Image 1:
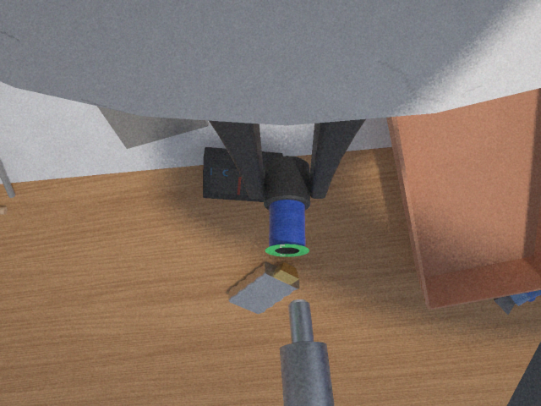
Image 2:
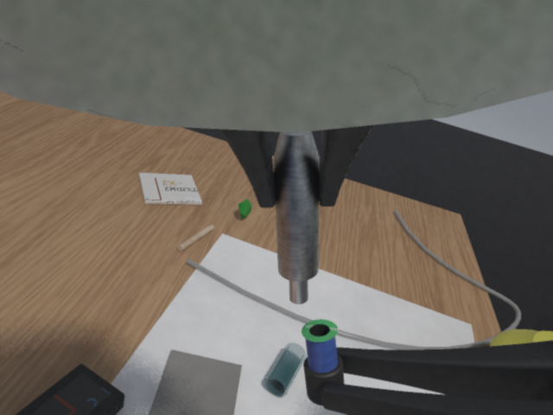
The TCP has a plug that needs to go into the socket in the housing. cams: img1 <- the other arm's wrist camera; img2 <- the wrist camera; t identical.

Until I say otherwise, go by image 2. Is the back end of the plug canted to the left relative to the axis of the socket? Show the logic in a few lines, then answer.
Tip at [298, 300]
30 mm back along its center line: [297, 209]
If it were straight, that would be at [287, 204]
The difference has a component of 9.1 px to the right
At about 3.79 px/mm, that's 9.1 / 3.79 = 2.4 mm
Its back end leans asin(2.4 / 30) = 5° that way, so its tip points to the left
Final answer: no

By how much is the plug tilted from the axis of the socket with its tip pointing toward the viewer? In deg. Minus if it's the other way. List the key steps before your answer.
Tip at [298, 300]
30 mm back along its center line: [297, 209]
If it were straight, that would be at [287, 204]
The difference has a component of 4.6 px toward the viewer
At about 1.35 px/mm, that's 4.6 / 1.35 = 3.4 mm
Its back end leans asin(3.4 / 30) = 7° that way, so its tip points away from the viewer
Final answer: -7

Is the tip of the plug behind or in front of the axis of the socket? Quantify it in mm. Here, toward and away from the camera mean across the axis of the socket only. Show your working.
Image 2: tip at [298, 300], socket at [319, 330]
Image 1: tip at [298, 301], socket at [287, 250]
Let g be the gap along the axis, d the offset away from image 2's camera, and s the offset to the right in image 2
s ≈ -5.2 mm
In image 2 it looks 8.8 mm out along the axis: 0.81 g + 0.59 d + 0.01 s = 8.8
In image 1 it looks 2.8 mm across the axis (right is positive): -0.95 d - 0.32 s = 2.8
Solving: g = 11.8 mm, d = -1.2 mm
Final answer: in front, 1.2 mm
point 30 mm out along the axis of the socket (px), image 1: [287, 378]
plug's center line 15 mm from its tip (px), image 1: [304, 364]
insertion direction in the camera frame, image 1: [0.01, -0.92, 0.38]
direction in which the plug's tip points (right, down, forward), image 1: [-0.07, -0.87, 0.49]
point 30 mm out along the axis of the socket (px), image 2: [310, 240]
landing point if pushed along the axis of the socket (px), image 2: [302, 334]
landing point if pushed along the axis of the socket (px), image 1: [298, 255]

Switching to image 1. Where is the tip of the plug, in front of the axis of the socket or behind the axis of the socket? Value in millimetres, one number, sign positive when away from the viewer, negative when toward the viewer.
4.5

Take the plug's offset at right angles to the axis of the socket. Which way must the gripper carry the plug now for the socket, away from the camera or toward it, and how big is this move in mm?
Toward the camera, 4.5 mm.

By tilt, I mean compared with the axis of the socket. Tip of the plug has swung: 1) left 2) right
1
